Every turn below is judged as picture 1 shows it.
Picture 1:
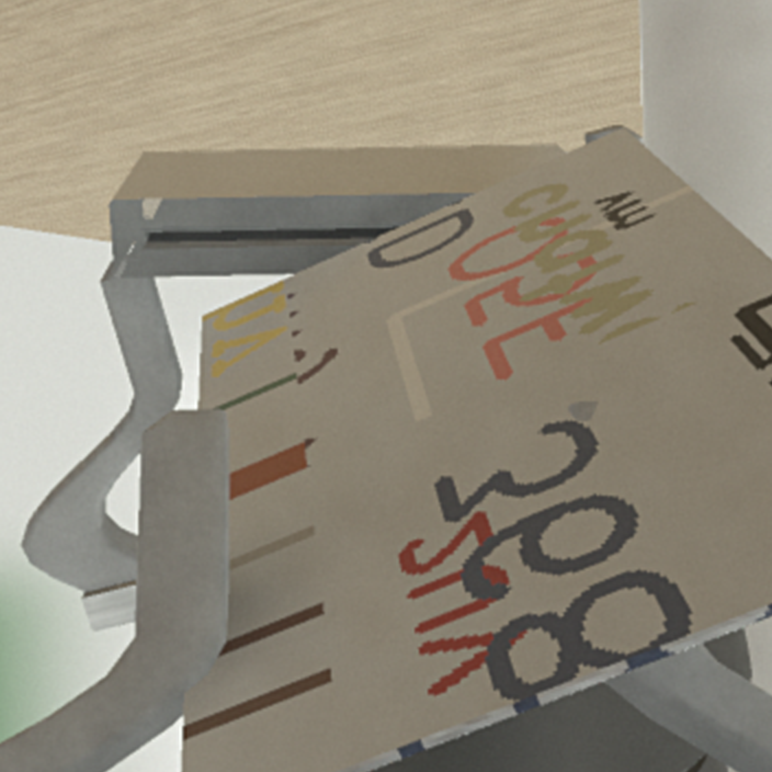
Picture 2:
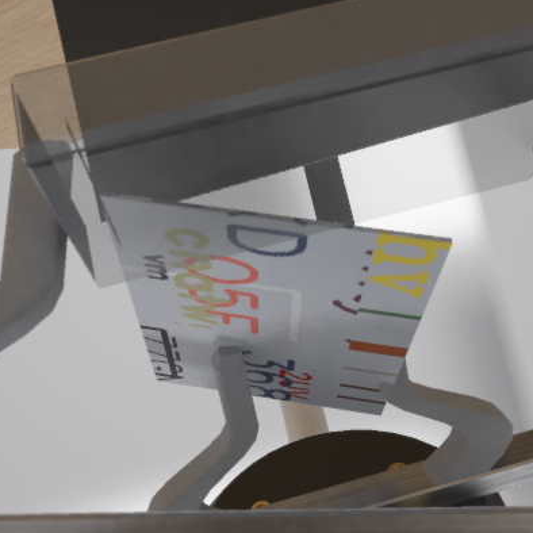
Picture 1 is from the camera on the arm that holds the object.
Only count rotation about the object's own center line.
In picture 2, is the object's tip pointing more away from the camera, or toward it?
toward

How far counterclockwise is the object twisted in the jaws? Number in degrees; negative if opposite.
+23

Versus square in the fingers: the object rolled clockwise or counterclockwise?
counterclockwise
